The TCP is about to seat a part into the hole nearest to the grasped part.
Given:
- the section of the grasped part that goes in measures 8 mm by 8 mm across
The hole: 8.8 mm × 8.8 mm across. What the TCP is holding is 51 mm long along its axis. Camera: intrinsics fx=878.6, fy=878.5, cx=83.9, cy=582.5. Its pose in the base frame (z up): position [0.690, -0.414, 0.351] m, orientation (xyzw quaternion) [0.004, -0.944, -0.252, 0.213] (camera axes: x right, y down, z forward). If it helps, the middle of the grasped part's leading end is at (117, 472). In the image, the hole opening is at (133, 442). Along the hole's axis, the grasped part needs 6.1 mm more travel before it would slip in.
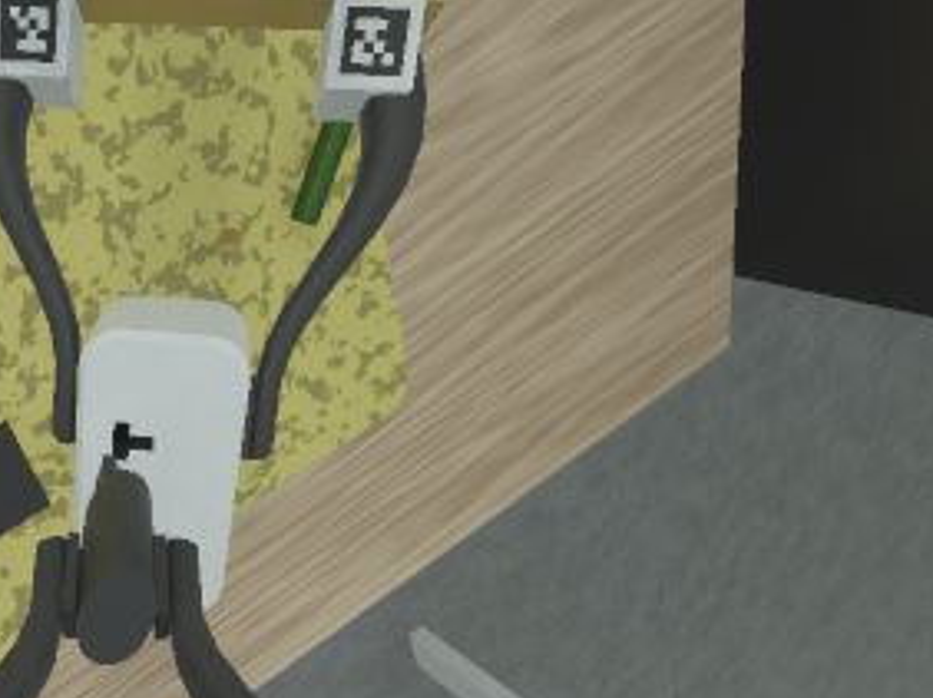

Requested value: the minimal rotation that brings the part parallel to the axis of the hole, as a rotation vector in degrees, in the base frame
[2, 6, -2]

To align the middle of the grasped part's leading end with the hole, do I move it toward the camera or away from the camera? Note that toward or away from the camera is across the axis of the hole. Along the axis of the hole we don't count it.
Toward

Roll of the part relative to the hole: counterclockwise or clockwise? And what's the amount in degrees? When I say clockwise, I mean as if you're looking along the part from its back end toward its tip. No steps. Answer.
13° clockwise

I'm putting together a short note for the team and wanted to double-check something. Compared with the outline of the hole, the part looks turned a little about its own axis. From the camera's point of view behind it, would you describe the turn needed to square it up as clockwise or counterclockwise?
Counterclockwise

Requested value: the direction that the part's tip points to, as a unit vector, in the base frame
[-0.42, -0.11, -0.90]

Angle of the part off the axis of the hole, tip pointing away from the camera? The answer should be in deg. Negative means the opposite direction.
-1

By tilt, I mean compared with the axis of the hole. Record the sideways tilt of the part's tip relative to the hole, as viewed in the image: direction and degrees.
Left, 7°

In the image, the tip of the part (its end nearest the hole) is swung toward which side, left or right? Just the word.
left

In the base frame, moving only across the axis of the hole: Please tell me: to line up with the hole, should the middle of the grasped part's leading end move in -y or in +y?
-y
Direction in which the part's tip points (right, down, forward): [0.04, -0.57, 0.82]
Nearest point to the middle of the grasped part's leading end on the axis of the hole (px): (130, 454)
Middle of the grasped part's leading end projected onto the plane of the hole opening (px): (121, 461)
